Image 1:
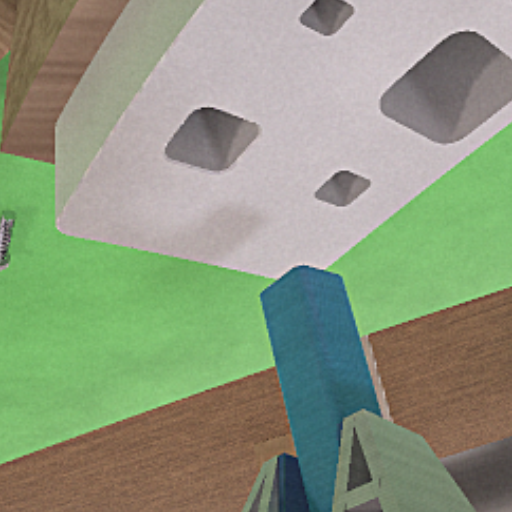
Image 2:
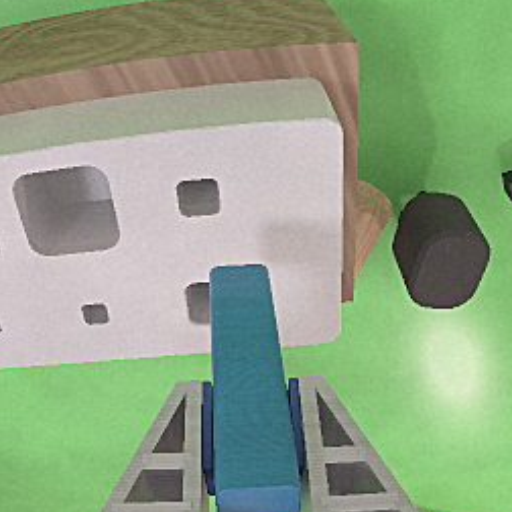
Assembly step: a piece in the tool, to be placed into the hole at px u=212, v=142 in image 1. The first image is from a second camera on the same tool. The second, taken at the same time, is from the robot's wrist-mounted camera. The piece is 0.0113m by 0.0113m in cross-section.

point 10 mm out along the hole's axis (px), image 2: (213, 331)
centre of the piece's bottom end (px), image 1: (300, 285)
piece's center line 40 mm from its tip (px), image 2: (253, 448)
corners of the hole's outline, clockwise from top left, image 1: (199, 104), (266, 129), (223, 176), (158, 157)
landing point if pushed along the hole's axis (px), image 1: (278, 197)
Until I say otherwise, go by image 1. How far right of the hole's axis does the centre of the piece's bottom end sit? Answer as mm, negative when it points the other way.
8.8
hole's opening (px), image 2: (213, 304)
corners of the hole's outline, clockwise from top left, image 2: (183, 285), (237, 280), (241, 321), (190, 326)
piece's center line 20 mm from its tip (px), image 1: (329, 394)
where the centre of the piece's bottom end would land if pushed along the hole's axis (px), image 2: (236, 234)
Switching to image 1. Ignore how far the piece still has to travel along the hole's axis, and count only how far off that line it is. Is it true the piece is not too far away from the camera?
No
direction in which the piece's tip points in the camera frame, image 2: [-0.03, -0.66, 0.75]
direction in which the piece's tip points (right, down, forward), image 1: [-0.23, -0.92, 0.31]
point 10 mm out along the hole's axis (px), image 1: (221, 188)
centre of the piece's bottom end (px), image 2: (239, 288)
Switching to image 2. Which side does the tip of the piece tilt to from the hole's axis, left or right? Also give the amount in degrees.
left, 1°
